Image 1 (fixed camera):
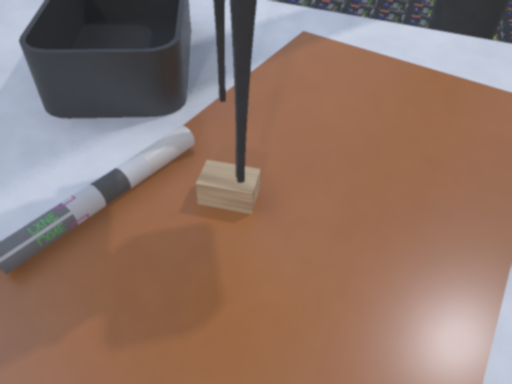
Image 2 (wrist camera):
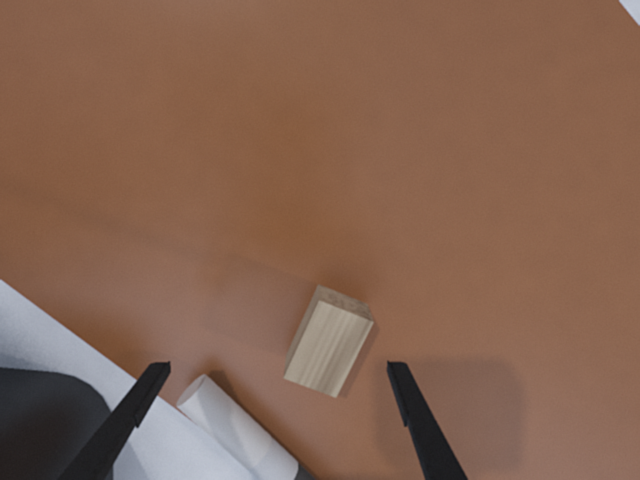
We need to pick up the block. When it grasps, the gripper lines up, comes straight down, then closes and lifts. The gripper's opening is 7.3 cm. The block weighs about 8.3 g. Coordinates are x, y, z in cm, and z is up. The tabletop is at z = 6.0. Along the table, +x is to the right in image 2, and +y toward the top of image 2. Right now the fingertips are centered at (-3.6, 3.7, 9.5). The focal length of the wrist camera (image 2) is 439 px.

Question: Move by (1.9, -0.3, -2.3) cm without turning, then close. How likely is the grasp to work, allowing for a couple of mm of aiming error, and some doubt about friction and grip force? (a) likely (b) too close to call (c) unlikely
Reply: a
